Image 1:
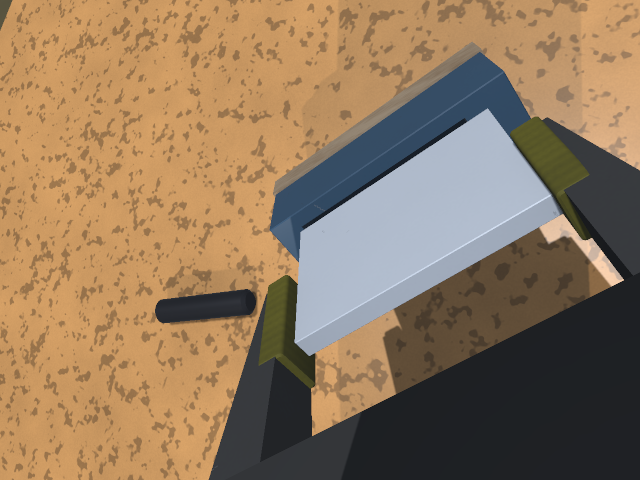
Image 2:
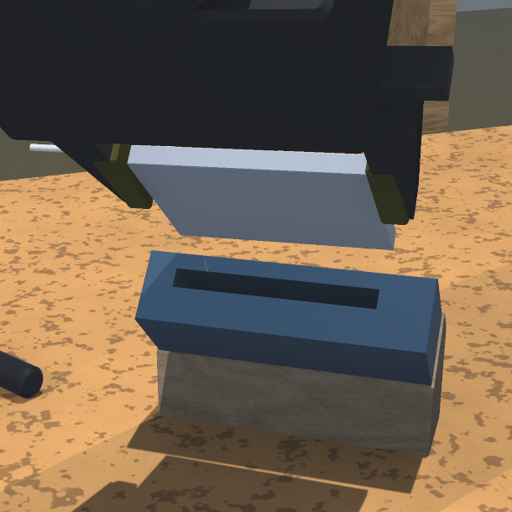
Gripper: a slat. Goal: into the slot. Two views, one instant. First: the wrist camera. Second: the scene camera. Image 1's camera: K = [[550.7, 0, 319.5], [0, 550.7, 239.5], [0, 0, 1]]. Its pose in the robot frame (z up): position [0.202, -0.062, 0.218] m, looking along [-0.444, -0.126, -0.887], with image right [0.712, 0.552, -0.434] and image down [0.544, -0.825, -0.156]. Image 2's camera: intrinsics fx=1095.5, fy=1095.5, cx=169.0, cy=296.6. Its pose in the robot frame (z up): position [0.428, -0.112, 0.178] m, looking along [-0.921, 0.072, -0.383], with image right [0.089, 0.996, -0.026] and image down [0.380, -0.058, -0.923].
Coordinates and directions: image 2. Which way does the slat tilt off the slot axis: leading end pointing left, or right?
Right

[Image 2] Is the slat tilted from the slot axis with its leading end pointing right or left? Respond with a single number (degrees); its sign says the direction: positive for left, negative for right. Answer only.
-3

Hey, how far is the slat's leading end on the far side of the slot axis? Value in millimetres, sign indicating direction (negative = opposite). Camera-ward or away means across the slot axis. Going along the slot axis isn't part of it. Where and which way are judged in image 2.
4

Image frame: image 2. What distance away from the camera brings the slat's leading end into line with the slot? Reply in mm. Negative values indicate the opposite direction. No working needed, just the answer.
-4

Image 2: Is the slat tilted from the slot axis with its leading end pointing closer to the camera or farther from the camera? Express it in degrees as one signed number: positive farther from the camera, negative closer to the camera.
1

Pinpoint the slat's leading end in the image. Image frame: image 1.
x=393, y=180

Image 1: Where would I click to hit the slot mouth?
x=384, y=182

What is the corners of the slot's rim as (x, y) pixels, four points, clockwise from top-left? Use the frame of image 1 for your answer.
x=301, y=226, x=464, y=117, x=475, y=133, x=312, y=239

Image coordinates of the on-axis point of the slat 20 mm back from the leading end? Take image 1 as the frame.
x=402, y=217

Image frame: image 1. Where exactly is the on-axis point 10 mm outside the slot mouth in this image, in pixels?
x=387, y=195

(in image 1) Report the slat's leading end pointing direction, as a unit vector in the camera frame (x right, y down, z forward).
[0.00, -0.54, 0.84]

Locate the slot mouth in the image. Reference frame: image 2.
x=273, y=288

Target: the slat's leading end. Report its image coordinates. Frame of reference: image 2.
x=284, y=234

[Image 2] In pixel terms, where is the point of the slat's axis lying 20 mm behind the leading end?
x=269, y=204

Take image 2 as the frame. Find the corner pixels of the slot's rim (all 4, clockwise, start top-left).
x=176, y=268, x=379, y=289, x=376, y=309, x=172, y=286

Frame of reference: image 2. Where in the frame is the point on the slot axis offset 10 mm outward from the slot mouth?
x=267, y=274

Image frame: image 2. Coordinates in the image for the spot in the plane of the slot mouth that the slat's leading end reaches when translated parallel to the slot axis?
x=297, y=265

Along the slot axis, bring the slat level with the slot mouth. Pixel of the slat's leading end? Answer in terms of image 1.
x=385, y=152
